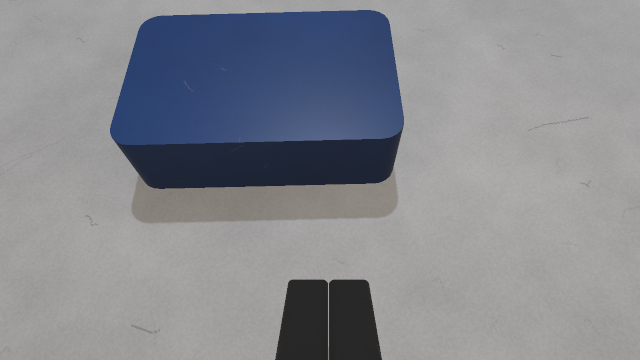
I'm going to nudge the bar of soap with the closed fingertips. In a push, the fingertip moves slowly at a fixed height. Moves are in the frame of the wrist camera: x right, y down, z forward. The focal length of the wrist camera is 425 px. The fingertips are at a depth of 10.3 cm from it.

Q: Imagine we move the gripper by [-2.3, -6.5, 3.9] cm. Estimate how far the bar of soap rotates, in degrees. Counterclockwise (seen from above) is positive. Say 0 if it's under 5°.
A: 0
